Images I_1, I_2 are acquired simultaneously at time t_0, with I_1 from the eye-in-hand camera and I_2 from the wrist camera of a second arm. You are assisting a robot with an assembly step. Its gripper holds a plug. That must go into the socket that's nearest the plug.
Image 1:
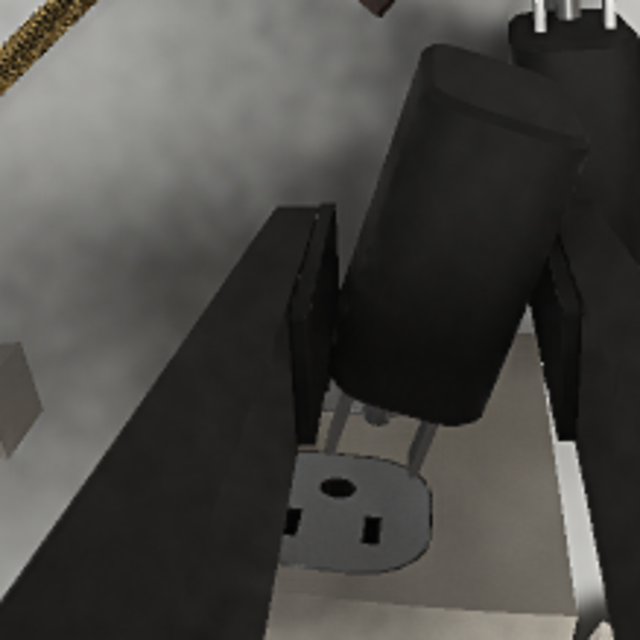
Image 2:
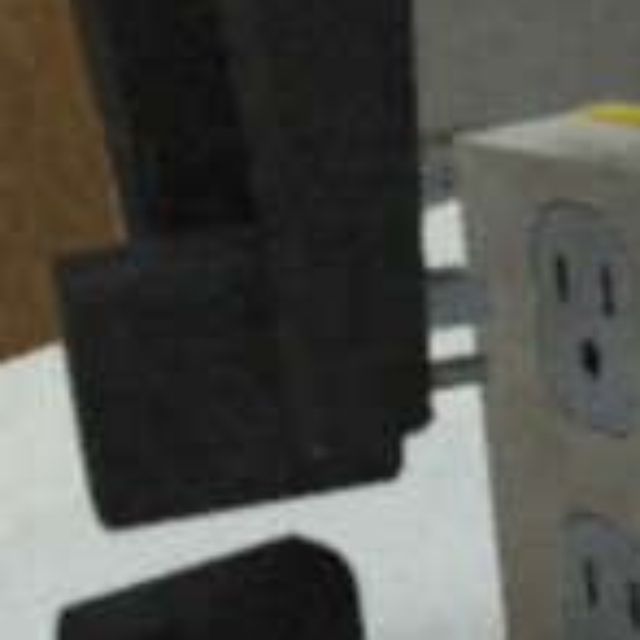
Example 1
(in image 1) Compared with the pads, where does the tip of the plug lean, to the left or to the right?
Left

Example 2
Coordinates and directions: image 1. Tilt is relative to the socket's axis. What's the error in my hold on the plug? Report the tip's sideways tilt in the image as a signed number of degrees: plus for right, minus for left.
-13°

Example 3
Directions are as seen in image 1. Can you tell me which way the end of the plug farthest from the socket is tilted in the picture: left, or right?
Right

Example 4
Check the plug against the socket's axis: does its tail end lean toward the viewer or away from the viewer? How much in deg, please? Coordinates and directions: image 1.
0°

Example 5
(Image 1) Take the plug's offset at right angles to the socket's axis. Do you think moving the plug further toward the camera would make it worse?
Yes

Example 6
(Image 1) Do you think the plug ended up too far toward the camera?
Yes

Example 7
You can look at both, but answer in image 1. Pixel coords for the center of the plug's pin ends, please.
(372, 438)

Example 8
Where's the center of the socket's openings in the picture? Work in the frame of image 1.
(334, 507)

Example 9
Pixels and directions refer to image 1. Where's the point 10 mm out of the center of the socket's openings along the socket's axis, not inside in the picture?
(338, 456)

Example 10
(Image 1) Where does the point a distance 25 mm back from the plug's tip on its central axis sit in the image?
(425, 300)

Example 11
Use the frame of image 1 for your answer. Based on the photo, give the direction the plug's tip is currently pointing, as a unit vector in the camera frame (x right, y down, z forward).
[-0.31, 0.93, 0.19]

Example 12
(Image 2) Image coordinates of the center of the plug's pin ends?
(481, 327)

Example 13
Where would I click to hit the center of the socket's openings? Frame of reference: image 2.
(587, 319)

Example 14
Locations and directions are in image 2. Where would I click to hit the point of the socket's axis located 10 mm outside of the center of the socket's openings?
(527, 333)

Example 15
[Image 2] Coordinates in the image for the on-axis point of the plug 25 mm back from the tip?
(311, 355)

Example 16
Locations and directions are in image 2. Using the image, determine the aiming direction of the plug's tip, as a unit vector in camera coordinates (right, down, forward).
[0.96, -0.19, 0.23]

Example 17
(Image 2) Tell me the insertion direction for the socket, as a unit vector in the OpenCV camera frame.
[0.87, -0.25, 0.43]

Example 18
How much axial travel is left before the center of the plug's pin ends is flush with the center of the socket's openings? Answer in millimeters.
15 mm

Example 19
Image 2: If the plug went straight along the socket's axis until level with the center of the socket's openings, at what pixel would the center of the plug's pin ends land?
(568, 307)

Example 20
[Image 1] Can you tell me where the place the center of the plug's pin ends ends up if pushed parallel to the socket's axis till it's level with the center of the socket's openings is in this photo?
(365, 514)

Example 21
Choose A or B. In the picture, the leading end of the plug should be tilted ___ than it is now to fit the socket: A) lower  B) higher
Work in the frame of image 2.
B

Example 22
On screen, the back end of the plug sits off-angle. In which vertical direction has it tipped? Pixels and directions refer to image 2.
Up
